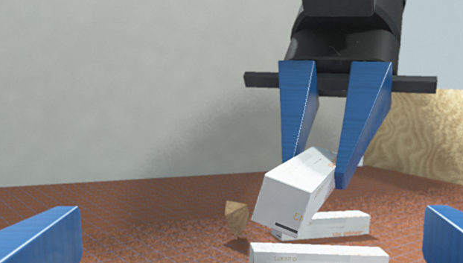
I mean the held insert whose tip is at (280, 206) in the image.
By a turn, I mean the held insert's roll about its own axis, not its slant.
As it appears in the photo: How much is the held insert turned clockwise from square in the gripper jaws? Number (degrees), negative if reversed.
15

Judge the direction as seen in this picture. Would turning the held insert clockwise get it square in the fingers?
No

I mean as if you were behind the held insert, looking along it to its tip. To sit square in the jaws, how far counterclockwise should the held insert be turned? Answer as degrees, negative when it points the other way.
-15

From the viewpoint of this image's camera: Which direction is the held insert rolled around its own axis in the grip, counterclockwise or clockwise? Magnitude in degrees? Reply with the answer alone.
15 deg clockwise
